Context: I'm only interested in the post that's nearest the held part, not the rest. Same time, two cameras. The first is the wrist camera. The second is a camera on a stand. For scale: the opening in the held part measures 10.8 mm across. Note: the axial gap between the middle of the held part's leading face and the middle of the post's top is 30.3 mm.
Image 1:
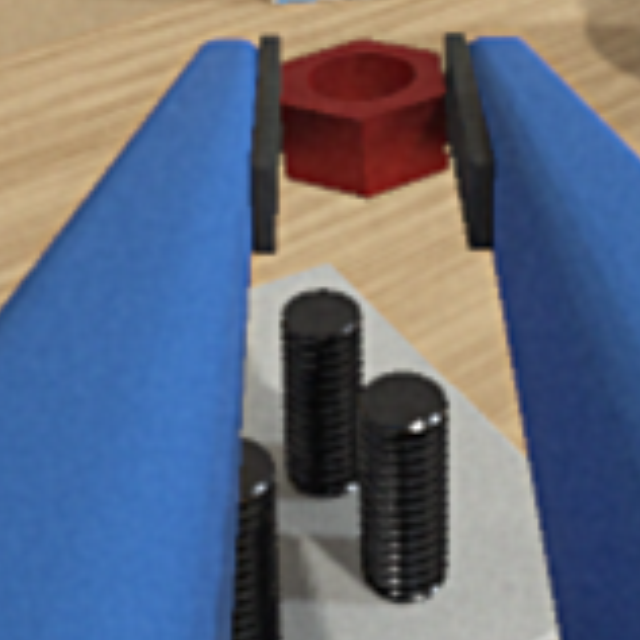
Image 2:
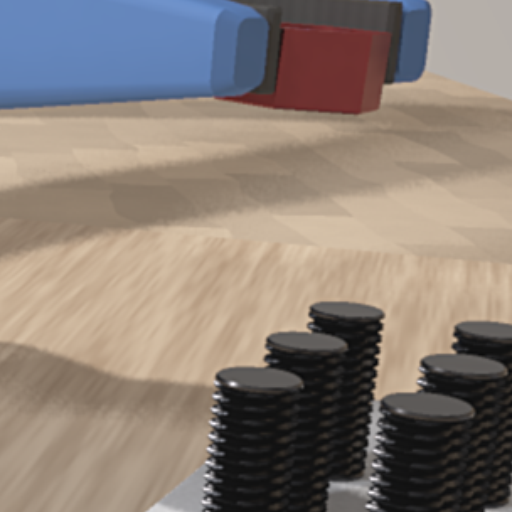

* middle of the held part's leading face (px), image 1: (366, 154)
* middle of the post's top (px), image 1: (402, 397)
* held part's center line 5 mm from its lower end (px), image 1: (363, 108)
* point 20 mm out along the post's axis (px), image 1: (401, 231)
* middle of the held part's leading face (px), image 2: (295, 105)
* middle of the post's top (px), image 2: (258, 376)
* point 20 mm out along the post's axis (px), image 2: (278, 202)
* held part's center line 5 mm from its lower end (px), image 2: (302, 59)
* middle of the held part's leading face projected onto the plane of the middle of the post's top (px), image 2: (266, 368)
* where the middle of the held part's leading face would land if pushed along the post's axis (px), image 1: (370, 412)
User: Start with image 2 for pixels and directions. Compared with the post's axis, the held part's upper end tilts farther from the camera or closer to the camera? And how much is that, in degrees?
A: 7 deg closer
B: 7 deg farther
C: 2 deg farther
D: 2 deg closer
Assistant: C
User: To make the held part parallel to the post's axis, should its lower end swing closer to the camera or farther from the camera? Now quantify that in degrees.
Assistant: farther, 2 deg
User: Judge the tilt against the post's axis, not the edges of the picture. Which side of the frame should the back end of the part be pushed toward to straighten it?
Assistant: Left
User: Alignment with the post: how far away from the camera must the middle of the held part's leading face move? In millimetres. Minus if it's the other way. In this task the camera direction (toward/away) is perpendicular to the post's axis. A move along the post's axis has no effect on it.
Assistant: -4.2
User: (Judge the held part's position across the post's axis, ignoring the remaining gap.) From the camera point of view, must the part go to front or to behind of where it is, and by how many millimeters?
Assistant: To front, 4.2 mm
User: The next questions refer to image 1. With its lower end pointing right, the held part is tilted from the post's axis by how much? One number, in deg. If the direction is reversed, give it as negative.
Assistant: 3
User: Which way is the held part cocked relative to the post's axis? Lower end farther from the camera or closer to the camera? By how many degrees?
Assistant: 0 deg
